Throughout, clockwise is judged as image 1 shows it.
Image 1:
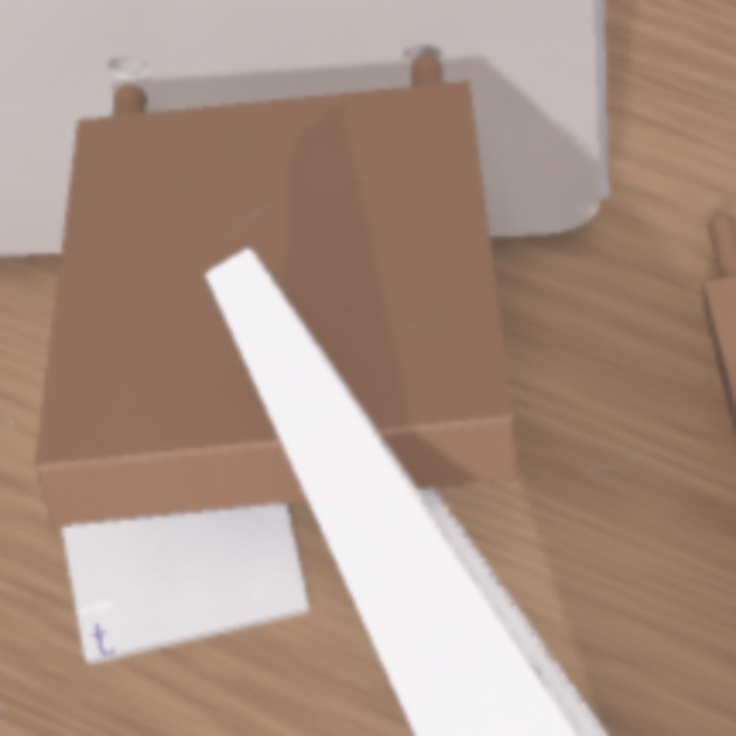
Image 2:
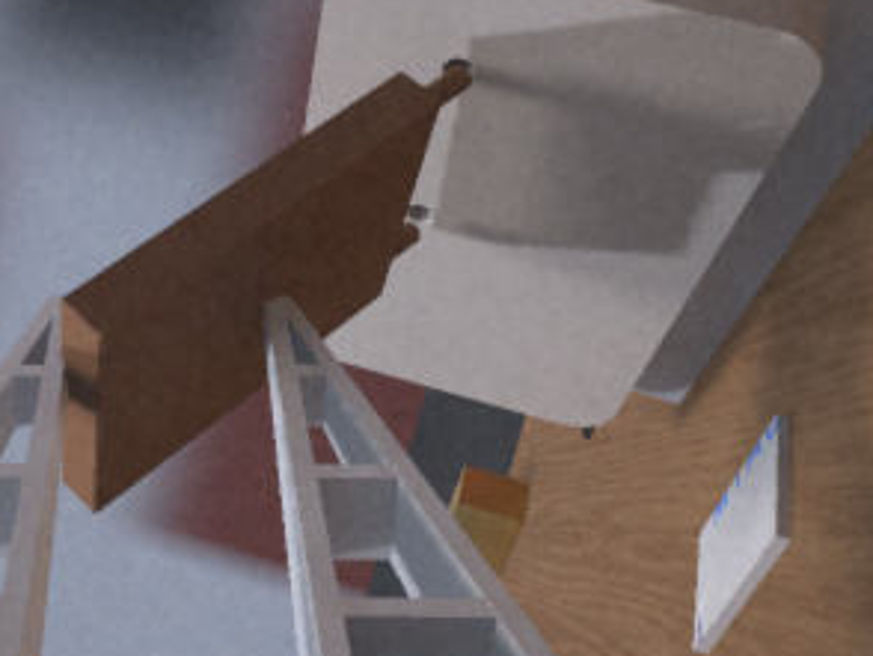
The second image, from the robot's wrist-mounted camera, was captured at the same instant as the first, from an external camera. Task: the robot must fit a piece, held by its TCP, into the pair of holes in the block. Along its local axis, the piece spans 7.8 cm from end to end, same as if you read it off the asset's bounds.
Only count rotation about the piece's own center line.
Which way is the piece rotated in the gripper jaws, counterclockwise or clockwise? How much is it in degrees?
5° clockwise
